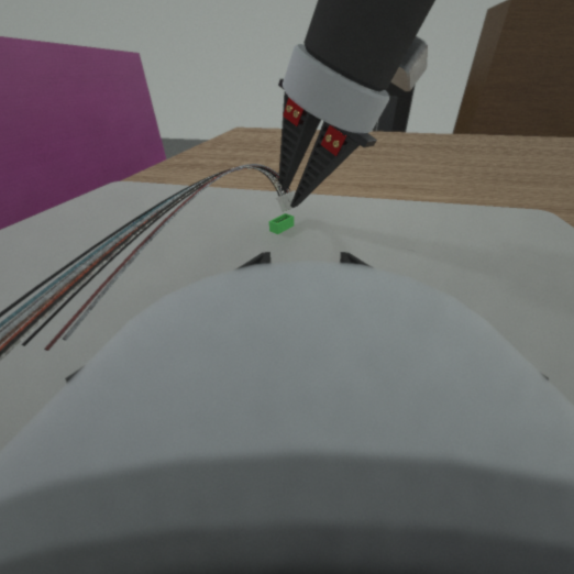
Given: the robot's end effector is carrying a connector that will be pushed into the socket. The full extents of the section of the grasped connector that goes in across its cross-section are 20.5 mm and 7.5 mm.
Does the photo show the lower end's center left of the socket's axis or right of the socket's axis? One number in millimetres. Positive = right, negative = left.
9.6

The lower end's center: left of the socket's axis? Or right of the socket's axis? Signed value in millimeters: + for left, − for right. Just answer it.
-9.6

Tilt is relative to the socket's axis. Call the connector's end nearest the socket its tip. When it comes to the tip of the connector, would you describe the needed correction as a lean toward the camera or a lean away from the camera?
Away

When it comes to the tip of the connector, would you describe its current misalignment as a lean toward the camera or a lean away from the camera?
Toward

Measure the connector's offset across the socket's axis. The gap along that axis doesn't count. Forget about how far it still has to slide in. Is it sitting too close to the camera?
No

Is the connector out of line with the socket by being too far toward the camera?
No
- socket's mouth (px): (281, 218)
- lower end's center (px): (290, 208)
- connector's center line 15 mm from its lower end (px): (285, 194)
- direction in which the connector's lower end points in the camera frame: [0.36, 0.90, 0.25]
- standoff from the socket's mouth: 1.9 mm
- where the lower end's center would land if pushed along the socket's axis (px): (290, 210)
